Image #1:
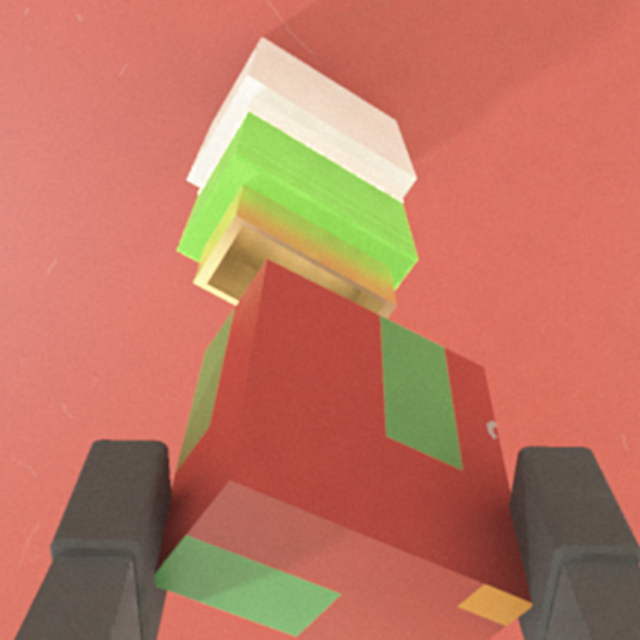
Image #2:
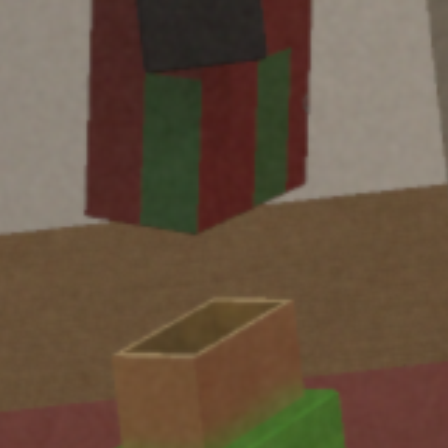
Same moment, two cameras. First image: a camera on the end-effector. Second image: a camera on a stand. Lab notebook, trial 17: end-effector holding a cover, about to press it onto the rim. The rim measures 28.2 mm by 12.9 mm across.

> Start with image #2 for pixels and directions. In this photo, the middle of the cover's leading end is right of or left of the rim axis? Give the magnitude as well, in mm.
1 mm right
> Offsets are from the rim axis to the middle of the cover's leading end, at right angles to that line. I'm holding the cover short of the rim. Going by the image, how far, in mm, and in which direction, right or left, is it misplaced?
1 mm, right
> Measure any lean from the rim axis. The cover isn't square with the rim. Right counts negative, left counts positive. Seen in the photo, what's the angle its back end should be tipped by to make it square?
8°
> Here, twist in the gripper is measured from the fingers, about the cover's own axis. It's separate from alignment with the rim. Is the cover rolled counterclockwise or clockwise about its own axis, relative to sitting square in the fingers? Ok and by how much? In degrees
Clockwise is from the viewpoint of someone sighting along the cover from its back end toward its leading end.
29° clockwise
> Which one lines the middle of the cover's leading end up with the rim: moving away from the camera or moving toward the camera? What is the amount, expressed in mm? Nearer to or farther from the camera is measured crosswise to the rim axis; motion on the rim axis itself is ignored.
7 mm toward
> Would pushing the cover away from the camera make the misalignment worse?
Yes
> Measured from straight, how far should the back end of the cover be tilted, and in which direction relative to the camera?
2°, away from the camera
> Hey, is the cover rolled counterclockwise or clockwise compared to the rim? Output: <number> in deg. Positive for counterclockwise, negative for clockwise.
+1
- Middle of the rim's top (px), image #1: x=296, y=294
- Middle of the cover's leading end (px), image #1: x=344, y=357
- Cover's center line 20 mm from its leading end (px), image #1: x=343, y=476
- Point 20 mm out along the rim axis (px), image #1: x=292, y=367
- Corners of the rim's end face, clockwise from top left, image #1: x=235, y=215, x=397, y=305, x=351, y=366, x=193, y=282
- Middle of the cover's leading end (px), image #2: x=198, y=200
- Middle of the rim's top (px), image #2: x=204, y=327
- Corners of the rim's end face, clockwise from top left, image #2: x=111, y=355, x=214, y=297, x=293, y=299, x=193, y=358
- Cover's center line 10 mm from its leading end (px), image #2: x=200, y=129
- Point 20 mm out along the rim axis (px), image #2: x=187, y=182
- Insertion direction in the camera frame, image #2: [0.11, 0.99, 0.00]
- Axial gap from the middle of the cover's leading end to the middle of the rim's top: 16 mm
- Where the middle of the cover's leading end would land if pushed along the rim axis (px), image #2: x=211, y=313
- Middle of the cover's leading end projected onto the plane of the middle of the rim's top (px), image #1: x=341, y=301
